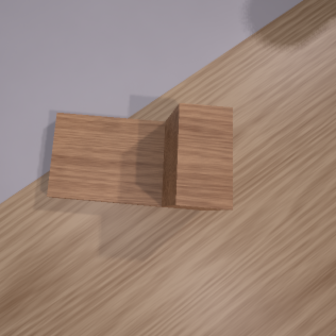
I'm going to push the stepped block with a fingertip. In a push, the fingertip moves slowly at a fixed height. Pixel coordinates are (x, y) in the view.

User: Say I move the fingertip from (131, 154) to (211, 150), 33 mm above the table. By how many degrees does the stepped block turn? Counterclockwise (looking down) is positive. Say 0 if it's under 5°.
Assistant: 0
